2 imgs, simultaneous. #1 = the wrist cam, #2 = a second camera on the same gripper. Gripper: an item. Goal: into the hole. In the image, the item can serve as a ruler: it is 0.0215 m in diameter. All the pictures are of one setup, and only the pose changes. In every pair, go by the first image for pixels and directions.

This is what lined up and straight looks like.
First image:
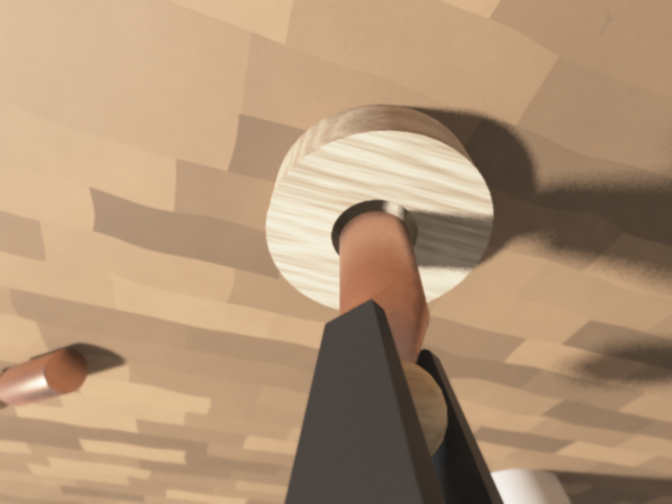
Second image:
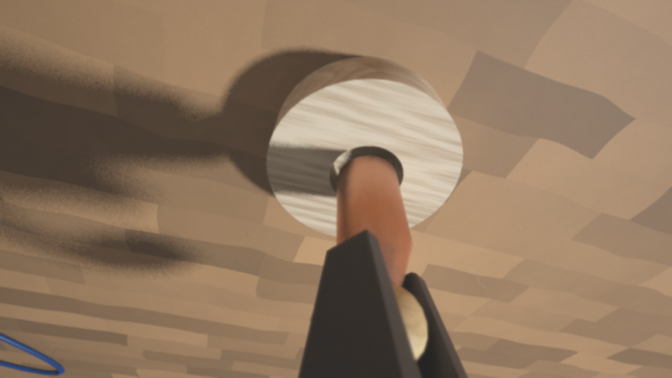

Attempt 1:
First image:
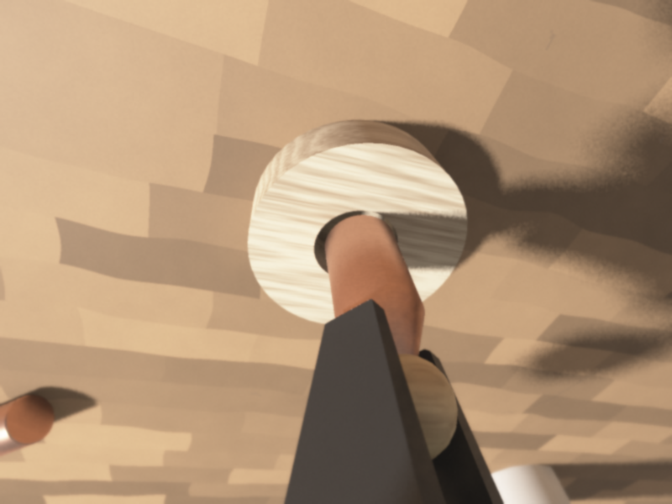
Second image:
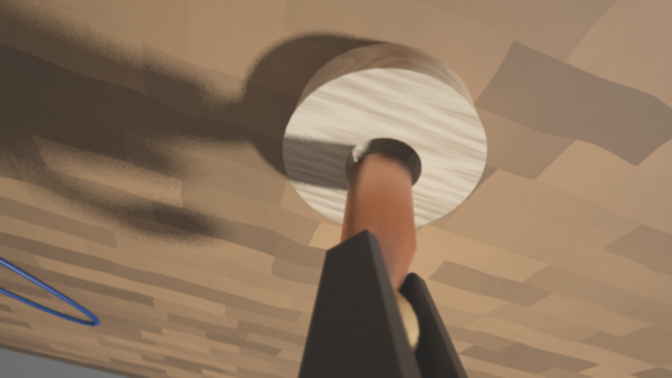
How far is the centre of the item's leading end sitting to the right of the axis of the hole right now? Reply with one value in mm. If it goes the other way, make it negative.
1.3

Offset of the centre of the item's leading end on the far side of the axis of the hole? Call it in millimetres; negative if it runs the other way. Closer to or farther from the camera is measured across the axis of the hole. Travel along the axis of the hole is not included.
-1.9
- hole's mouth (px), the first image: (356, 247)
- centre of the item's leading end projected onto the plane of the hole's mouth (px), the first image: (358, 241)
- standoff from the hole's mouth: 1.5 mm
